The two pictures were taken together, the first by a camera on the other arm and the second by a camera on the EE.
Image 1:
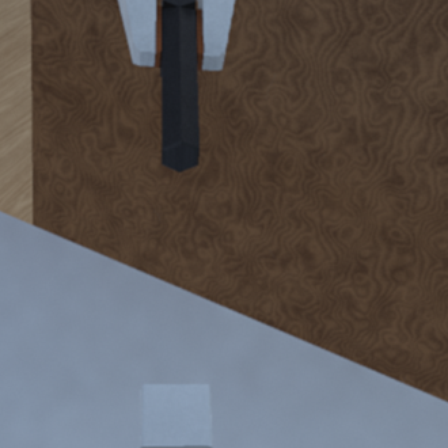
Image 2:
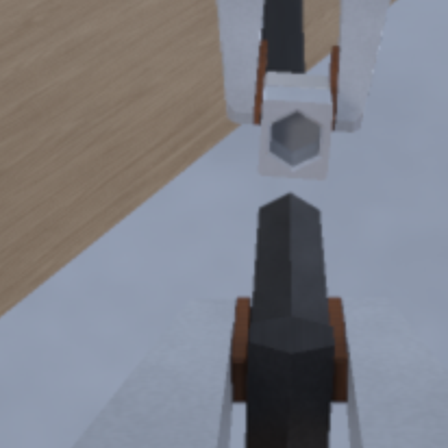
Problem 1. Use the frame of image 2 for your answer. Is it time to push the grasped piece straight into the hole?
Not yet. Shift the grasped piece 1 mm to the right and 3 mm toward the bottom of the picture. Then push it straight in.
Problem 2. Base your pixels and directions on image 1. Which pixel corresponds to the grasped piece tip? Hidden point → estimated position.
[180, 158]
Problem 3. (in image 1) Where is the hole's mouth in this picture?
[175, 403]
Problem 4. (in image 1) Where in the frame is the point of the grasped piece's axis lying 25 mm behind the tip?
[179, 81]
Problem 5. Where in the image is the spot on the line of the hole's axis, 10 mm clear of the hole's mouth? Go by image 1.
[175, 358]
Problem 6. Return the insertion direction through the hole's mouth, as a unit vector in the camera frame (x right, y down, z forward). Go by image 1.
[0.01, 0.88, -0.48]
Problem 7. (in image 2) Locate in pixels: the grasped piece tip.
[288, 224]
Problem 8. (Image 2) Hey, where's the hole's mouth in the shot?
[295, 140]
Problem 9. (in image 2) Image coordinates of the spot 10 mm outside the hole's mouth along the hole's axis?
[295, 154]
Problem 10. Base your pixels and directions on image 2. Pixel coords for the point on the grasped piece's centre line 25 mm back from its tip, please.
[288, 288]
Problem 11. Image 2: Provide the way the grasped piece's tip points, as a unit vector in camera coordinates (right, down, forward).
[0.03, -0.29, 0.96]
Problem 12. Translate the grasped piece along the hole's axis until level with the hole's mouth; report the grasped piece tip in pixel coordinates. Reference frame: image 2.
[287, 123]
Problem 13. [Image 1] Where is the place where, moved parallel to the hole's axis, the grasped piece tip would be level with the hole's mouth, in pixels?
[183, 395]
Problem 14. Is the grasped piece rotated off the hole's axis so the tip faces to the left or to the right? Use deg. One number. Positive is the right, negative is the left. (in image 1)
0.0
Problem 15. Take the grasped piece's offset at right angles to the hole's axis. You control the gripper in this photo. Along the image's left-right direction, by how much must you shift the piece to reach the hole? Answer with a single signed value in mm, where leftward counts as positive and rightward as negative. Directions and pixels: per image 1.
+2 mm
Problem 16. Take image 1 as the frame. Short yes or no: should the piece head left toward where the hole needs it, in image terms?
Yes
